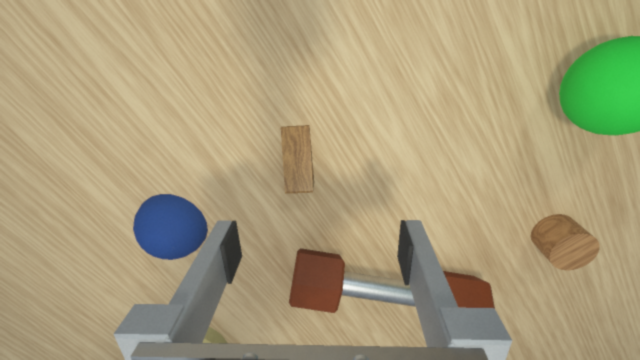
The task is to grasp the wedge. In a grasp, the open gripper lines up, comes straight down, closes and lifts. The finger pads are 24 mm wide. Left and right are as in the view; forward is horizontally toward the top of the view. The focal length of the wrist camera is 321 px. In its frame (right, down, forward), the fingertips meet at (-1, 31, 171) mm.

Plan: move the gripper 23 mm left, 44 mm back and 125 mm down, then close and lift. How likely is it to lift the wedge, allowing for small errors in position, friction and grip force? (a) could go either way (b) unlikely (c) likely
a

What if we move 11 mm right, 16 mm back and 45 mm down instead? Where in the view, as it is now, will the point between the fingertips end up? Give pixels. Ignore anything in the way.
(338, 218)

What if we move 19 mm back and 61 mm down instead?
(322, 209)

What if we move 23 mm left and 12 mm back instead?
(276, 255)

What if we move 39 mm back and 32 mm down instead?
(320, 256)

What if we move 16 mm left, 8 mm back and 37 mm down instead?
(297, 213)

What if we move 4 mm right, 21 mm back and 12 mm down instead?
(326, 255)

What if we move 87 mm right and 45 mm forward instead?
(506, 164)

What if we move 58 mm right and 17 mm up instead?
(437, 263)
